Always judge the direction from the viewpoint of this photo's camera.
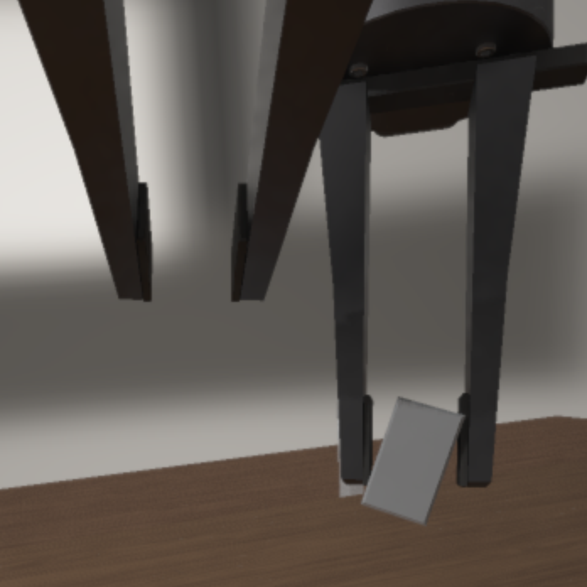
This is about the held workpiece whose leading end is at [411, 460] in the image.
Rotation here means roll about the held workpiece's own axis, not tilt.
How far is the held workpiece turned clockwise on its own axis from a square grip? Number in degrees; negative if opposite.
18

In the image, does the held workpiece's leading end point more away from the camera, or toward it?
Toward
